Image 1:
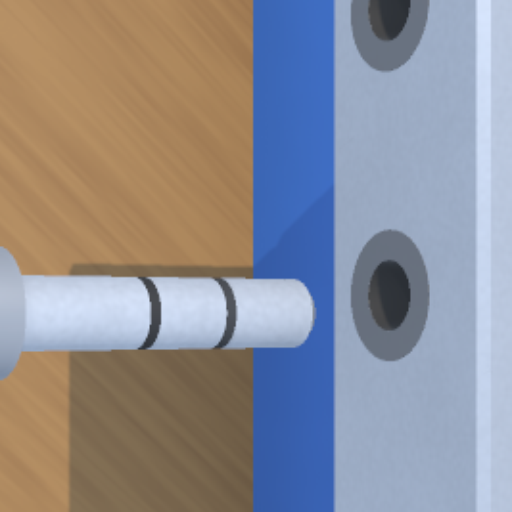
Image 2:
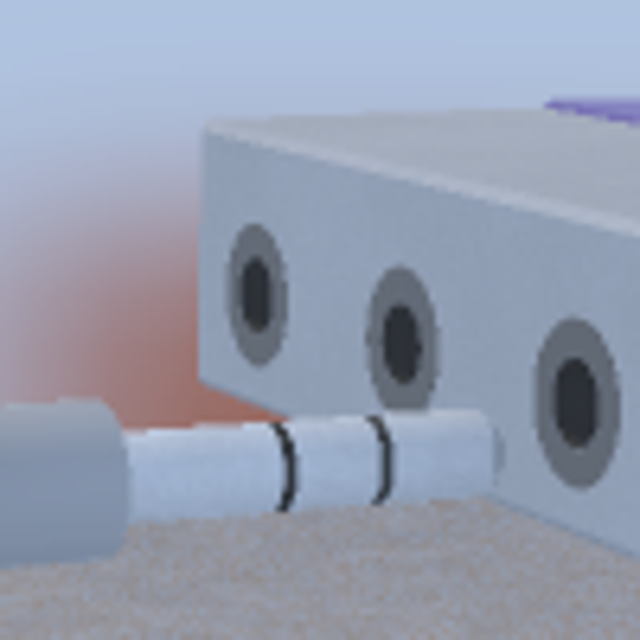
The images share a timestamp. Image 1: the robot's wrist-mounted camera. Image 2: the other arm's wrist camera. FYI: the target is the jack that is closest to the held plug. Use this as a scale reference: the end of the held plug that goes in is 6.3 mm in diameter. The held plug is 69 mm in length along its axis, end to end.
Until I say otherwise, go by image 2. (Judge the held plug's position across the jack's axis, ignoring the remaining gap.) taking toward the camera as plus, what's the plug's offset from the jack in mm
+1.1 mm
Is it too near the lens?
Yes
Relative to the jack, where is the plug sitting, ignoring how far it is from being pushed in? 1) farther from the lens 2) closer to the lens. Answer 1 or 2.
2
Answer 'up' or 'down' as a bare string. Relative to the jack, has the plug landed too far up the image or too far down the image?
down
